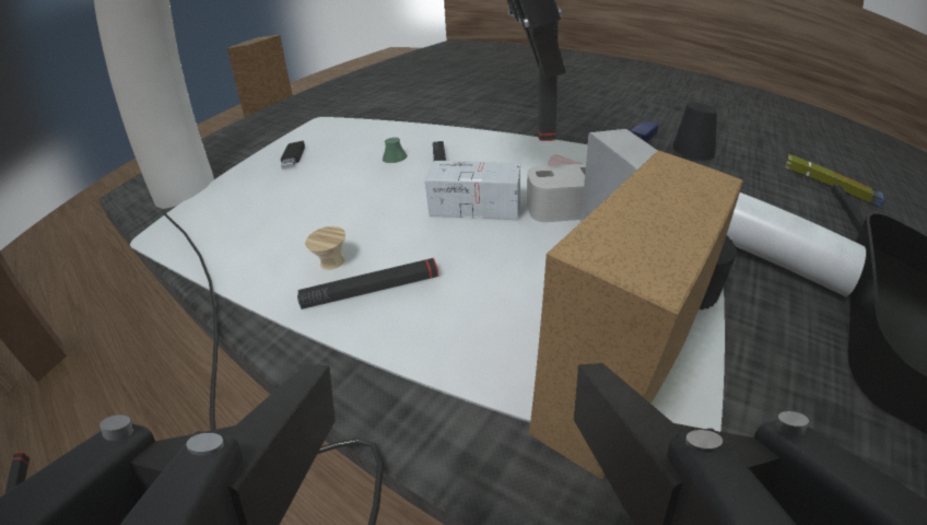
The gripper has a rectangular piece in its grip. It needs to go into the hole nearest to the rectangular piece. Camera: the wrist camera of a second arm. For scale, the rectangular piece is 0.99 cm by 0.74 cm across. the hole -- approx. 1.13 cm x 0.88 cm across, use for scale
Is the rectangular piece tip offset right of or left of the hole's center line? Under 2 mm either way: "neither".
neither

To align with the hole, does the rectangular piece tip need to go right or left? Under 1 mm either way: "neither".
neither

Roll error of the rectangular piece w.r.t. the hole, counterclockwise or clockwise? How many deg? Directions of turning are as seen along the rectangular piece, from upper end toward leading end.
Can't tell exactly from this view: somewhere between 9.0 degrees clockwise and 23.0 degrees counterclockwise. I'd look again from closer, or from another side.

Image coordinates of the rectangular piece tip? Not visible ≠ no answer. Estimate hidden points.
(546, 138)

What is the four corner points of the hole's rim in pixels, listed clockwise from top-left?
(534, 171), (551, 170), (554, 176), (537, 177)

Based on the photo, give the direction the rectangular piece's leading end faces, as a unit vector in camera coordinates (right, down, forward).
[0.06, 0.78, 0.62]

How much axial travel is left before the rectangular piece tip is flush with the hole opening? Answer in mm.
25 mm

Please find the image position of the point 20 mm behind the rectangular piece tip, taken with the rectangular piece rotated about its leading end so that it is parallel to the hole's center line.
(547, 108)

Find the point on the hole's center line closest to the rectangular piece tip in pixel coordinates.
(546, 138)

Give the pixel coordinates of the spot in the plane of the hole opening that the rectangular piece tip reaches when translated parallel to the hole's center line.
(545, 173)
